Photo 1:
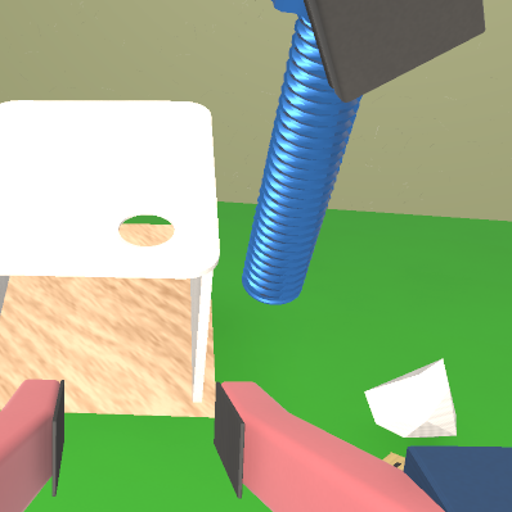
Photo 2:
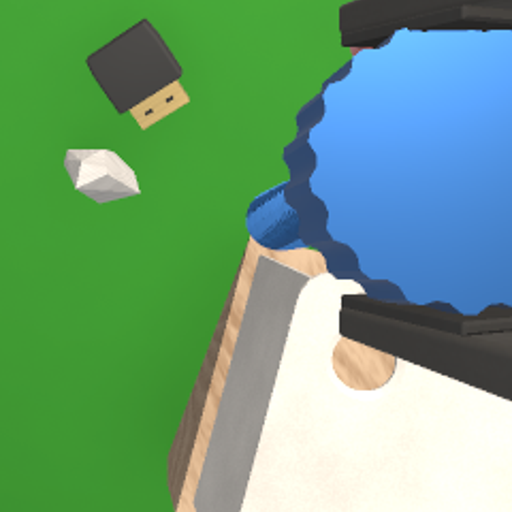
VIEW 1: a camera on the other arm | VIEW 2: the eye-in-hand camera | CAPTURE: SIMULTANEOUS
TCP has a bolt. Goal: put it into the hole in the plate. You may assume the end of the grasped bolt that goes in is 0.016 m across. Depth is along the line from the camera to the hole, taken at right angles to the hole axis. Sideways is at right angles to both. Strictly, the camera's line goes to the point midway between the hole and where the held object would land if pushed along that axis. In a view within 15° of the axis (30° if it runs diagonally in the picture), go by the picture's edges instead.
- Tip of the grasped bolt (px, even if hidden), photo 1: [271, 283]
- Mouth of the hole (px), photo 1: [146, 226]
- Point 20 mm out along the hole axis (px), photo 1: [147, 168]
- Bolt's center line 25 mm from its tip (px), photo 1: [289, 212]
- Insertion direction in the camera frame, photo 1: [0.03, 0.73, 0.68]
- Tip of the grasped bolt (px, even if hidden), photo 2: [275, 220]
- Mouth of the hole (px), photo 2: [365, 361]
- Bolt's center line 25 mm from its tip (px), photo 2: [303, 212]
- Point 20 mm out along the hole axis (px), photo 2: [398, 383]
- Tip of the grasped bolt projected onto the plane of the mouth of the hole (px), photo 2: [270, 219]
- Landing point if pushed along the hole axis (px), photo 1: [269, 297]

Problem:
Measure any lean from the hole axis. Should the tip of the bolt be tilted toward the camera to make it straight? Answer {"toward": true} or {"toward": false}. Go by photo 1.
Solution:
{"toward": true}

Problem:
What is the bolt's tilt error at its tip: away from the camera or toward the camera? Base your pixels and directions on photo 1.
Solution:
The tip is off by 7.4° away from the camera.

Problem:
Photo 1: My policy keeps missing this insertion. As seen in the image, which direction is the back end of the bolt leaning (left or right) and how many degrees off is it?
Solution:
Right, 3.0 degrees

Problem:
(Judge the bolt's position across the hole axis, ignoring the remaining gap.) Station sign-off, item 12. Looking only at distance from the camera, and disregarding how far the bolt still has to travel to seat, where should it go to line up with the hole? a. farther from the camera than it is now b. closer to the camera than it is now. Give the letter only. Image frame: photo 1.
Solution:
a

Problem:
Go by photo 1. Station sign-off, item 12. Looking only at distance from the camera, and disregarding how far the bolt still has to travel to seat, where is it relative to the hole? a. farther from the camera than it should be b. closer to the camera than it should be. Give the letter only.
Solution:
b

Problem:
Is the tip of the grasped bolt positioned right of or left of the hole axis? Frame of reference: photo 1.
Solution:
Right

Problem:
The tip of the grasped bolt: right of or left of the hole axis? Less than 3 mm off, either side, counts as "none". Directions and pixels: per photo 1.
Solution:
Right
